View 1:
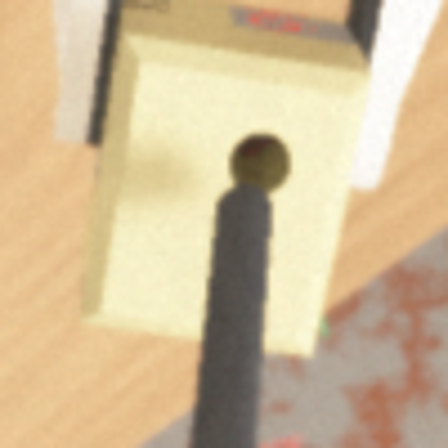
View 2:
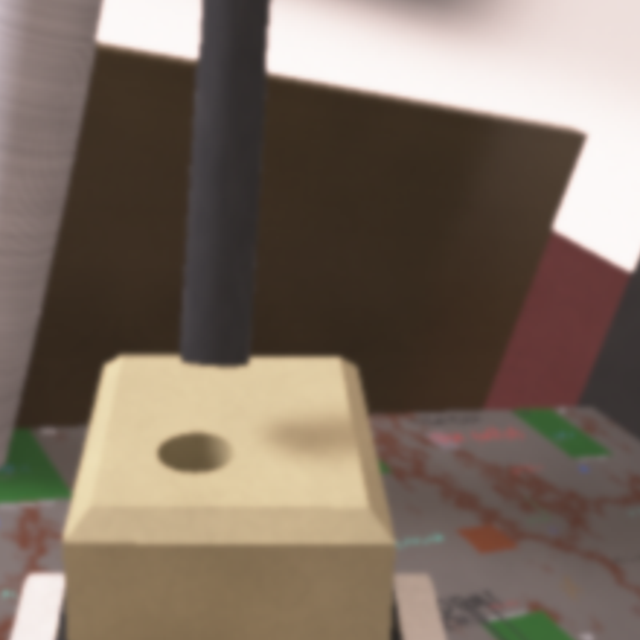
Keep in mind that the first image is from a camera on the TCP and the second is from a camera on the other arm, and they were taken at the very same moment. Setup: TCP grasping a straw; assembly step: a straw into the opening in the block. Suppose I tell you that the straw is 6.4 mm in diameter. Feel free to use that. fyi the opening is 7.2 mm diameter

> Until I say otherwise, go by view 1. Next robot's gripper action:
Swing the straw's rear end 11° to the right and 16° nearer to the camera, pivoting on its tip. Move the straw 2.9 mm to the right and 2.1 mm nearer to the camera. Then slide it straight in.
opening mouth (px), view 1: (259, 164)
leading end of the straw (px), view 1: (244, 210)
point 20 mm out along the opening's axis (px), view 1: (274, 217)
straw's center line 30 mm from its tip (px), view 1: (228, 390)
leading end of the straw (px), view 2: (214, 362)
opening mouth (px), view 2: (195, 452)
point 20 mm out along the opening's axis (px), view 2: (194, 249)
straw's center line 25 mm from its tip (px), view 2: (230, 91)
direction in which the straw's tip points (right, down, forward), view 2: [-0.06, 1.00, 0.02]
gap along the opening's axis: 7.6 mm
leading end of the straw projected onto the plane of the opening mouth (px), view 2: (214, 434)
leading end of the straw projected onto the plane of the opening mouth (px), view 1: (239, 190)
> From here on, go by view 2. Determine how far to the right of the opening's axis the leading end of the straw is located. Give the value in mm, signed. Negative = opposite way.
1.8
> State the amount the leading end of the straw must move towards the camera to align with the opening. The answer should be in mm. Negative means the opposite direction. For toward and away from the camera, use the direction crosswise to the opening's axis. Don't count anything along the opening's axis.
3.1
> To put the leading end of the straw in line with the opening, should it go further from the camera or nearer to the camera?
nearer
